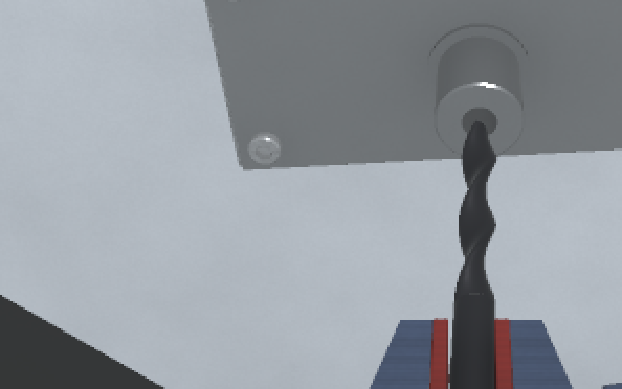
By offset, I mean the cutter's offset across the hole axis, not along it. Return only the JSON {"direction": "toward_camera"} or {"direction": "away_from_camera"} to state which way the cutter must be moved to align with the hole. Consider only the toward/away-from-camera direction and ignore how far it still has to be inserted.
{"direction": "away_from_camera"}

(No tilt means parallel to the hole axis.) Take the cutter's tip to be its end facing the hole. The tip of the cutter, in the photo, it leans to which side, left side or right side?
right

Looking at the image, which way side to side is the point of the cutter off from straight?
Right

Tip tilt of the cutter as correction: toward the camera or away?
As correction, the tip should be tilted 7° away from the camera.

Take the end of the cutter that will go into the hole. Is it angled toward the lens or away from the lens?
Toward the lens

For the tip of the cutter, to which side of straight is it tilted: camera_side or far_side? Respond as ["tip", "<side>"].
["tip", "camera_side"]
